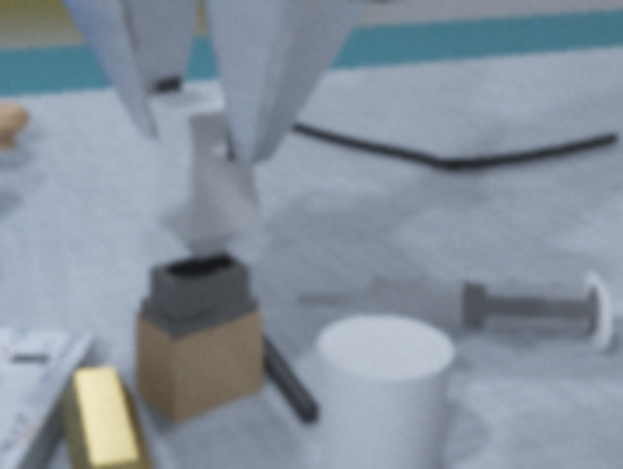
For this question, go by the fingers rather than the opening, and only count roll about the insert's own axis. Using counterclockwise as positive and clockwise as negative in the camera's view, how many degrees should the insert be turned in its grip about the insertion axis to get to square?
+16°
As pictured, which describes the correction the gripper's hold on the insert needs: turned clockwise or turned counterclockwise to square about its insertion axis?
It needs to be turned counterclockwise.
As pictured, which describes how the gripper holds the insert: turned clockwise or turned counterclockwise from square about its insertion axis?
It's held turned clockwise from square.
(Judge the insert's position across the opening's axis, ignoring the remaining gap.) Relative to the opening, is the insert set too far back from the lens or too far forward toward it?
Too far back from the lens, 5.7 mm.
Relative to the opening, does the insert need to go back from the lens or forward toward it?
Forward toward the lens, 5.7 mm.
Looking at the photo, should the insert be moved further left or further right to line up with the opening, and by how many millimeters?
Further left, 1.8 mm
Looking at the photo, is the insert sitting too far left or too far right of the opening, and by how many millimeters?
Too far right, 1.8 mm
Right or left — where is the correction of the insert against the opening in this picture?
Left
